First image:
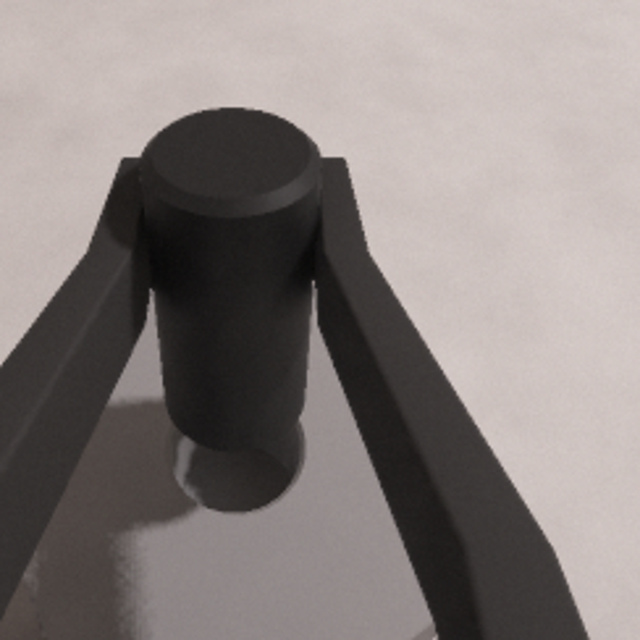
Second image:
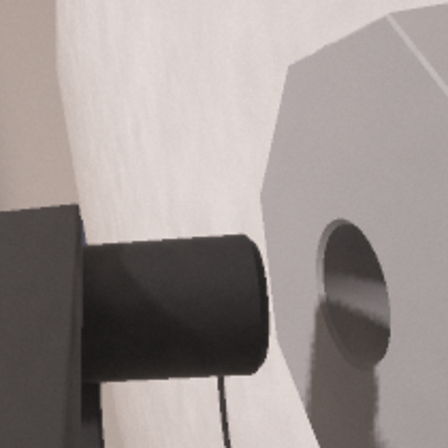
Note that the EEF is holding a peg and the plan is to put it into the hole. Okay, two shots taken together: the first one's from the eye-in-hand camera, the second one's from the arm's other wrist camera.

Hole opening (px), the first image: [235, 445]
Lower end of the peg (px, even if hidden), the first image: [235, 397]
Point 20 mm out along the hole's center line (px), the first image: [233, 403]
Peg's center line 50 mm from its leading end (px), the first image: [232, 215]
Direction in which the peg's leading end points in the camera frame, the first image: [-0.02, 0.77, 0.64]
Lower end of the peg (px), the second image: [256, 303]
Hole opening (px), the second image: [349, 295]
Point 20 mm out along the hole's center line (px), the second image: [256, 311]
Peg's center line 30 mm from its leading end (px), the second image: [114, 312]
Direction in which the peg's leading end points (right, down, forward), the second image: [0.99, -0.06, -0.09]
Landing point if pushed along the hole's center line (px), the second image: [345, 287]
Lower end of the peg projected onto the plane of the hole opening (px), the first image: [237, 437]
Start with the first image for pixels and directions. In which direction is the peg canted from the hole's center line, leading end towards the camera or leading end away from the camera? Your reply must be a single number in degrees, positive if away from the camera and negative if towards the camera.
-9
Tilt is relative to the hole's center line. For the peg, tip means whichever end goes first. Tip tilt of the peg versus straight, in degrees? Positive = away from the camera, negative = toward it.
-9°
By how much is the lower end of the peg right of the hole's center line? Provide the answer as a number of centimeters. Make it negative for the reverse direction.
0.06
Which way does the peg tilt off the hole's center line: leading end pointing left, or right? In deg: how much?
Left, 1°
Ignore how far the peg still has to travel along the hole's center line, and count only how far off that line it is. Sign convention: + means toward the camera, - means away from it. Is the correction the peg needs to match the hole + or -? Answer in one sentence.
The correction is +.
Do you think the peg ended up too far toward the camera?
No
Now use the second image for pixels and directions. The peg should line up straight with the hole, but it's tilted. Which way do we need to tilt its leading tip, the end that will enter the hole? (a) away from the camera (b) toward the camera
a
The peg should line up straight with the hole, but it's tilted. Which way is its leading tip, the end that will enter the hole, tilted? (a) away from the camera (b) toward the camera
b
